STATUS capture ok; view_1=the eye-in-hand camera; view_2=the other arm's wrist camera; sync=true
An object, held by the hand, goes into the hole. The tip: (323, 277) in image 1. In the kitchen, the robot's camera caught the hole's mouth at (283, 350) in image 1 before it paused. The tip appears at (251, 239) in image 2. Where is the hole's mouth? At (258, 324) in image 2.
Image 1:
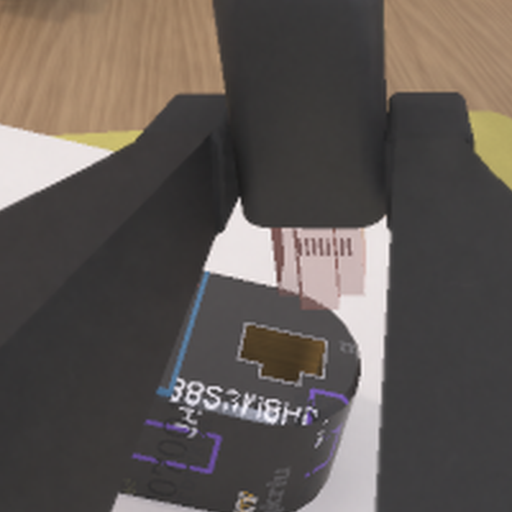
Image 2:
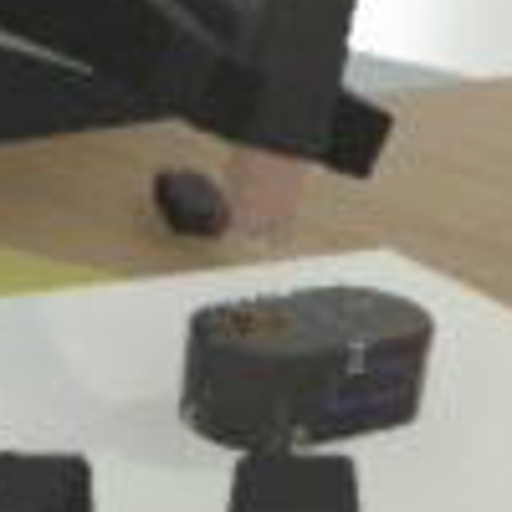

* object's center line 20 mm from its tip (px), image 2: (276, 121)
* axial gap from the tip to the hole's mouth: 14.7 mm
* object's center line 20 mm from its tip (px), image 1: (314, 167)
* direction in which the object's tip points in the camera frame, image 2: [-0.20, 0.98, -0.03]
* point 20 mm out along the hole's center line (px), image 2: (271, 210)
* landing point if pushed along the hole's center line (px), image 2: (242, 322)
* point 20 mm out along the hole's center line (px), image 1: (317, 234)
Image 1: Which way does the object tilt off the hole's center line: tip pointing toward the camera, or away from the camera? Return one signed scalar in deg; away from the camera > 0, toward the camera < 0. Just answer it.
+15
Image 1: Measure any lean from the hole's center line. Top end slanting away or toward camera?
toward
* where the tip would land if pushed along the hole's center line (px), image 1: (298, 361)
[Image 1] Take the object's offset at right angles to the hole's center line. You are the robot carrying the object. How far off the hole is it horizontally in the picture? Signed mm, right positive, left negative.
+2.5 mm
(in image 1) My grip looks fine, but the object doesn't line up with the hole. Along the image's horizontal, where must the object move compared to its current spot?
To the left of it.
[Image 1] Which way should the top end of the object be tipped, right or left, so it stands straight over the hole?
It should be tipped right.
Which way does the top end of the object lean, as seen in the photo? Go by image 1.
Left
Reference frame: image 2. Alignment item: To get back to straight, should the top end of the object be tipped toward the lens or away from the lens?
The top end should be tipped 20° toward the lens.
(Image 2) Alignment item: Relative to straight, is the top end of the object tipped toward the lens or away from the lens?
The top end is tipped 20° away from the lens.
